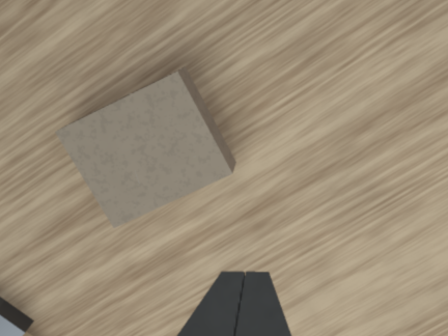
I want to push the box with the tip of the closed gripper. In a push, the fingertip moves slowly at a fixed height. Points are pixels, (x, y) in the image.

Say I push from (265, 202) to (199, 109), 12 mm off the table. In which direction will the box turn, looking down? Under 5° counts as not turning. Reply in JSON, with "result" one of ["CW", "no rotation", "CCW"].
{"result": "CCW"}
